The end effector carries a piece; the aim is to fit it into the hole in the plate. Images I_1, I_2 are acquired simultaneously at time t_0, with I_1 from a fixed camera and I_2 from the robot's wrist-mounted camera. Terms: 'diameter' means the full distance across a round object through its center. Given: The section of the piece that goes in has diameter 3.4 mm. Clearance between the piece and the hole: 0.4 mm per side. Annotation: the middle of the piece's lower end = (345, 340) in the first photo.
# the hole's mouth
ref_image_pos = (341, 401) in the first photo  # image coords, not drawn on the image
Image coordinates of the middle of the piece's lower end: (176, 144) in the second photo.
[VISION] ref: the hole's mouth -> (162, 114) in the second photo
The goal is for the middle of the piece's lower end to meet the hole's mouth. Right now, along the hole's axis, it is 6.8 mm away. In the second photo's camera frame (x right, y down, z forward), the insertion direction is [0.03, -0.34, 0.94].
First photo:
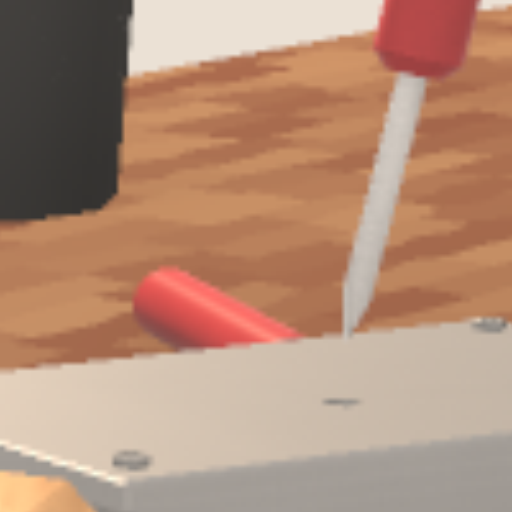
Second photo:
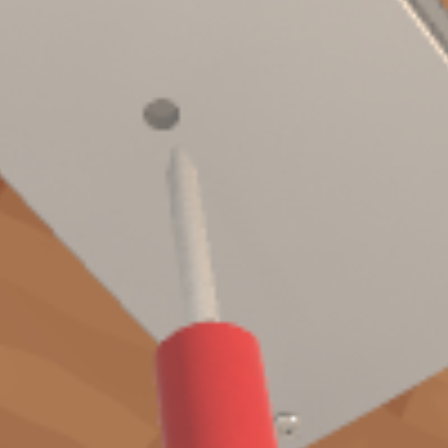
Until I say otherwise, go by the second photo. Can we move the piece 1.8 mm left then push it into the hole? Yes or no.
No. Tilt the piece's back end 5.6 deg left and 10.0 deg towards the camera, pivoting on its tip. Then make that move, and guide it straight in.
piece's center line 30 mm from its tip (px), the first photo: (411, 81)
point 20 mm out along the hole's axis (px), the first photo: (356, 228)
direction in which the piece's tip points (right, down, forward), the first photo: [-0.21, 0.95, 0.24]
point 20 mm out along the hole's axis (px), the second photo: (159, 206)
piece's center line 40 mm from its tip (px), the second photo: (215, 414)
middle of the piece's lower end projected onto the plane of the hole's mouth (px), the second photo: (177, 115)
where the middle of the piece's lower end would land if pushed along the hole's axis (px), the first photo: (340, 398)
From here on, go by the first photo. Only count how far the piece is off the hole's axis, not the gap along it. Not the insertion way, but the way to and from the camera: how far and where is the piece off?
1.8 mm too far from the camera
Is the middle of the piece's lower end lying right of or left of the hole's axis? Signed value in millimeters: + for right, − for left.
-0.1
